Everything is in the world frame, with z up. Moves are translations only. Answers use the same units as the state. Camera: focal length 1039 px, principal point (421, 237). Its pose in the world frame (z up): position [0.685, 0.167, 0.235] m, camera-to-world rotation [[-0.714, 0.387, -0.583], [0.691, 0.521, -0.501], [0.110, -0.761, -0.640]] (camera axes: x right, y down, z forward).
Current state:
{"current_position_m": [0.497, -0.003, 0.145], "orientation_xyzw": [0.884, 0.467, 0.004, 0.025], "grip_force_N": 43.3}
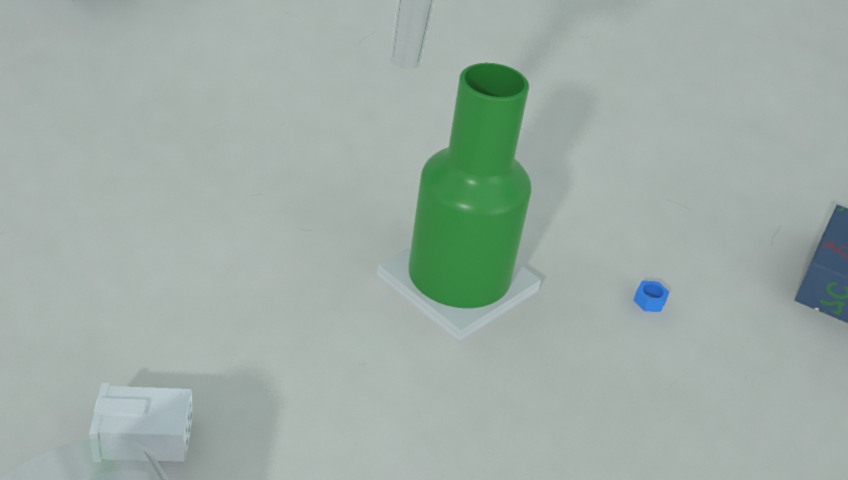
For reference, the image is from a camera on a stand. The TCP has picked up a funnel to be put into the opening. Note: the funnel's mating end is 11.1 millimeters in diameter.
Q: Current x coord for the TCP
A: 0.497
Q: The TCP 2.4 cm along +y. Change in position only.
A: [0.000, 0.024, 0.000]
